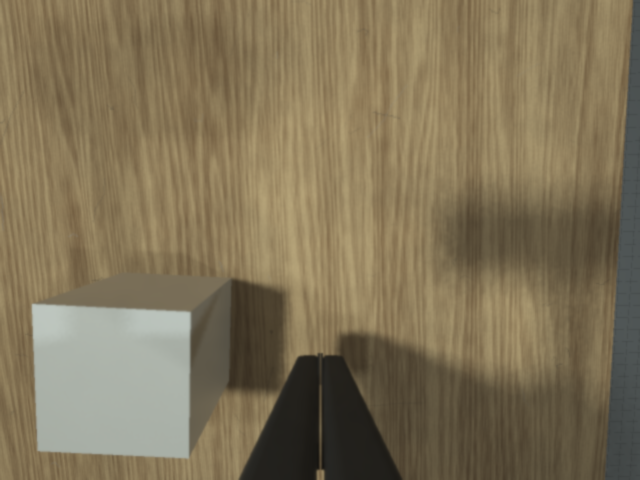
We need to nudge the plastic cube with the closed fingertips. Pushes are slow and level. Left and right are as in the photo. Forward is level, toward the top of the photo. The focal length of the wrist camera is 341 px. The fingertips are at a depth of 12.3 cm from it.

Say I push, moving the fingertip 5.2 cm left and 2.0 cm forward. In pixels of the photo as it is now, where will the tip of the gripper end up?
[173, 311]

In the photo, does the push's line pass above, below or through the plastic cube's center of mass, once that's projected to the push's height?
Above it

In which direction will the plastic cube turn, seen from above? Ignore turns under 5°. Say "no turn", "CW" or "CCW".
CCW
